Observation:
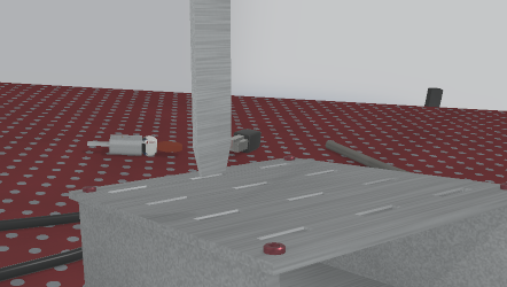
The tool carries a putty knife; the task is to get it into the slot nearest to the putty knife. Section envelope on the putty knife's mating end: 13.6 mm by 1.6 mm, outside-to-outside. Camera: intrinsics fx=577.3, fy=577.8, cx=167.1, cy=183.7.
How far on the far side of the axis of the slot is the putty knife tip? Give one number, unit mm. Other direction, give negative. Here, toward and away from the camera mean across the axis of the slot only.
-1.2
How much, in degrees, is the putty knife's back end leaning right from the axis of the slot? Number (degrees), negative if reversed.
1
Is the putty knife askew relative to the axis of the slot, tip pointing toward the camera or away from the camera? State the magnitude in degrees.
away, 3 degrees
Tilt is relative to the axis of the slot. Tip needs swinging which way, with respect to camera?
Toward the camera.
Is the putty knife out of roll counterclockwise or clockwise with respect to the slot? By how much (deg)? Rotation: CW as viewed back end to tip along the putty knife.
counterclockwise, 12 degrees
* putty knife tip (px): (213, 174)
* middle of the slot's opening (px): (220, 214)
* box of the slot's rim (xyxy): [195, 209, 243, 220]
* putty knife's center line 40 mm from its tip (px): (210, 18)
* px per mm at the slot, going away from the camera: 0.9
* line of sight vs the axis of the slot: 76 degrees
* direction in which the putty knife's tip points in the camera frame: [0.03, 0.97, 0.24]
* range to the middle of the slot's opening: 15.8 cm
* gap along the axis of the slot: 11.5 mm
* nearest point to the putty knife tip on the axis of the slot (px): (218, 173)
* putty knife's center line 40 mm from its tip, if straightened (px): (208, 18)
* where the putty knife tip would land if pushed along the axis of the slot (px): (214, 216)
